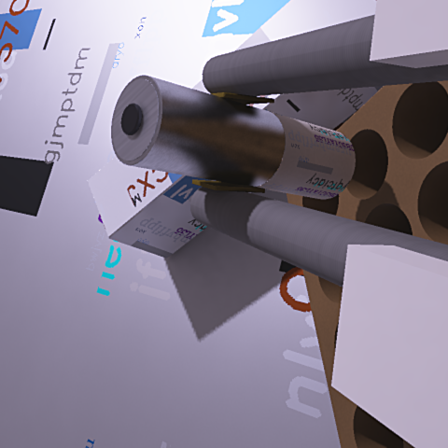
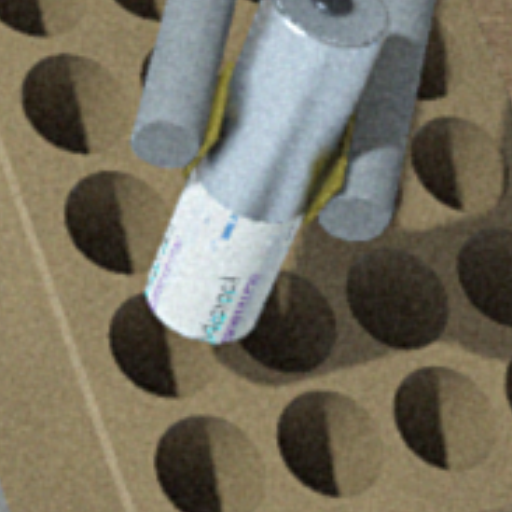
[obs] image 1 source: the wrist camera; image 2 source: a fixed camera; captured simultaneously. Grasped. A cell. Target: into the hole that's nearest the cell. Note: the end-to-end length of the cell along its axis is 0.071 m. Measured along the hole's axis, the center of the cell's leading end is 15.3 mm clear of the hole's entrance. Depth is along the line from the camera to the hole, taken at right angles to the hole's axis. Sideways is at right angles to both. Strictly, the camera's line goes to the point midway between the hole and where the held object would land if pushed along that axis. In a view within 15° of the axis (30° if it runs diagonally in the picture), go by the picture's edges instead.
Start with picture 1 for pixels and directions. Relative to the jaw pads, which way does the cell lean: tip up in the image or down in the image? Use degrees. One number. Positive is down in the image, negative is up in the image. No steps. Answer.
6
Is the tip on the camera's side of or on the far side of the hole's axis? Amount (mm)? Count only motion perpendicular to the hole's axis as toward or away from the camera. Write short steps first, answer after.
Picture 1: tip at [326, 165], hole at [363, 164]
Picture 2: tip at [201, 301], hole at [164, 344]
Let g be the gap along the axis, d the offset away from picture 1's camera, and s the offset downward in picture 1
s ≈ 1.2 mm
In picture 1 it looks 10.7 mm out along the axis: 0.79 g + 0.62 d = 10.7
In picture 2 it looks 10.3 mm out along the axis: 0.54 g - 0.77 d + 0.33 s = 10.3
Solving: g = 15.2 mm, d = -2.2 mm
Answer: camera's side, 2.2 mm
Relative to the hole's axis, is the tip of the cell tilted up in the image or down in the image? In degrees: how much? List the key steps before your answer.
Tip at [326, 165]
50 mm back along its center line: [200, 135]
If it were straight, that would be at [171, 152]
The difference has a component of 19.0 px up in the image
At about 3.85 px/mm, that's 19.0 / 3.85 = 4.9 mm
Its back end leans asin(4.9 / 50) = 6° that way, so its tip points down in the image
Answer: down, 6°
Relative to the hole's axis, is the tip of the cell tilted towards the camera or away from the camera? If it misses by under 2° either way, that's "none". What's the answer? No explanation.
away
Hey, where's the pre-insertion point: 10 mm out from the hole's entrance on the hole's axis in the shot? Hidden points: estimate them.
[337, 162]
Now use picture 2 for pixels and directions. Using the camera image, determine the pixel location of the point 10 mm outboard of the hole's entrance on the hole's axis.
[183, 321]
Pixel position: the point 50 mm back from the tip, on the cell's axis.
[290, 96]
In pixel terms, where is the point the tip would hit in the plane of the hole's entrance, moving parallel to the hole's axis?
[172, 336]
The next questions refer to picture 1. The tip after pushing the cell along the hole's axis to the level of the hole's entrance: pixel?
[367, 168]
